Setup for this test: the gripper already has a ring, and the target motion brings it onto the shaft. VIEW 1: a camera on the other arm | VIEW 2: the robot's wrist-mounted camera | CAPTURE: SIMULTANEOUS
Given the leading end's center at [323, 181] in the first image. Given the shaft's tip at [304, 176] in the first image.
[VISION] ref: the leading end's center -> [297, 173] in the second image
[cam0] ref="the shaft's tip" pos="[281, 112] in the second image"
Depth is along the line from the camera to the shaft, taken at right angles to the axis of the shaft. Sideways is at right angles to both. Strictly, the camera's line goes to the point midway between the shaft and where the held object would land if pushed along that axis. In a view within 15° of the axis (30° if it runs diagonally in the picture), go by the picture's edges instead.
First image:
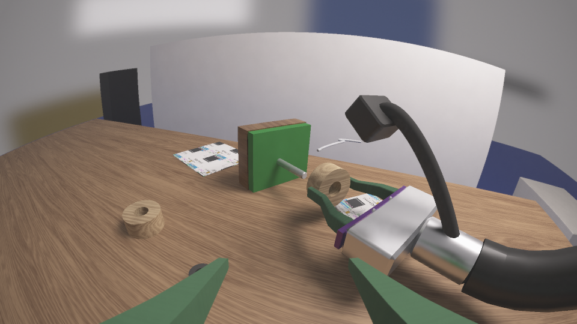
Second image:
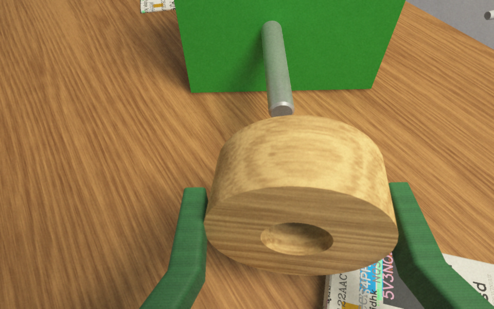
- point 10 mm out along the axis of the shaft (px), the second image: [284, 133]
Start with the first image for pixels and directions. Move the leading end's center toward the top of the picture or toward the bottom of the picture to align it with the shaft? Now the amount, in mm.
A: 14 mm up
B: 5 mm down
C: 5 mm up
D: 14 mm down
B
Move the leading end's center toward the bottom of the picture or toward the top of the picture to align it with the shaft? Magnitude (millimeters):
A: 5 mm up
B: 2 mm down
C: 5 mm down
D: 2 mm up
C
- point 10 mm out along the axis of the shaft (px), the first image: [310, 179]
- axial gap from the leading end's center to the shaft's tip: 30 mm
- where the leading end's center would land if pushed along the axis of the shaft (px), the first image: [305, 172]
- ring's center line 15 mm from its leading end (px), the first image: [331, 186]
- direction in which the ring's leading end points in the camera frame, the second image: [0.11, -0.76, 0.64]
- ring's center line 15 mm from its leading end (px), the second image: [296, 218]
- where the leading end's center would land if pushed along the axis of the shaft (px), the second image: [287, 103]
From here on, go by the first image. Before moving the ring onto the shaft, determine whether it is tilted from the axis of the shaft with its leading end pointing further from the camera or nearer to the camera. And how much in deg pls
8° further
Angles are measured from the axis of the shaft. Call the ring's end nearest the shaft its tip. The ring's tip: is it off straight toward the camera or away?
Away, by 8°.
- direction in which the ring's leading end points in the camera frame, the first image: [-0.52, -0.32, 0.79]
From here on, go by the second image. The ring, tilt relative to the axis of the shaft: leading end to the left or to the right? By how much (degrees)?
7° right
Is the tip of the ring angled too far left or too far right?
Too far right
